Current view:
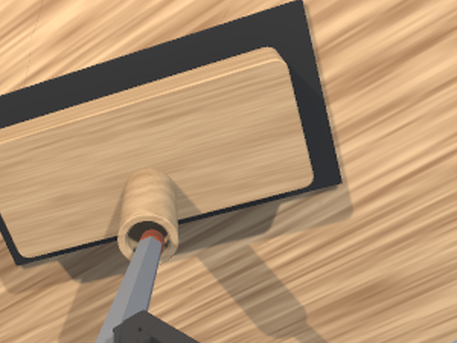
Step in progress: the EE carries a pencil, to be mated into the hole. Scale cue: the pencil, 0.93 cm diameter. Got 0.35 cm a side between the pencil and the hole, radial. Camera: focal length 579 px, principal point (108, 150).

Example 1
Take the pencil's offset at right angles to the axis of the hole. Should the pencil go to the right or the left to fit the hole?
It should go to the left.

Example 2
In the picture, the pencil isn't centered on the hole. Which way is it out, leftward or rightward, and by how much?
Rightward, 2 mm

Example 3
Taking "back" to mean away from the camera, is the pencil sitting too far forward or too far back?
too far forward

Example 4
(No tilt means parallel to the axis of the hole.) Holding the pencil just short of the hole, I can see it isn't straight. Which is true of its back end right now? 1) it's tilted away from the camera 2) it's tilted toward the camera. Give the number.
2

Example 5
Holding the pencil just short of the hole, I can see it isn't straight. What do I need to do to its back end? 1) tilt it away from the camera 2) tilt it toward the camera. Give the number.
1

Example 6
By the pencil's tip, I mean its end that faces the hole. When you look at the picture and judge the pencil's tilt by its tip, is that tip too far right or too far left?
The tip is too far right.

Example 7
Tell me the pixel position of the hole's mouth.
(147, 241)

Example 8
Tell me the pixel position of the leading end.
(152, 240)

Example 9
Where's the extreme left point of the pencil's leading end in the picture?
(143, 240)

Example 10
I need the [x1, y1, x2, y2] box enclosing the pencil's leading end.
[143, 231, 162, 250]

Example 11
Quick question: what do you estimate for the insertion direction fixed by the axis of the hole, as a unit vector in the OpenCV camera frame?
[0.08, -0.40, 0.91]

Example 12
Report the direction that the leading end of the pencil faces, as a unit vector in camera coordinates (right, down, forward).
[0.14, -0.04, 0.99]

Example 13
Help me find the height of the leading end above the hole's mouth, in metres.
0.001

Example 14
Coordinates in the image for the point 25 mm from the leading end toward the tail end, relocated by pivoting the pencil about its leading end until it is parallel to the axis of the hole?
(151, 279)

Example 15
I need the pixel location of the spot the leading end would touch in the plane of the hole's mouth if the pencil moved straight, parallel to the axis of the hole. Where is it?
(152, 238)
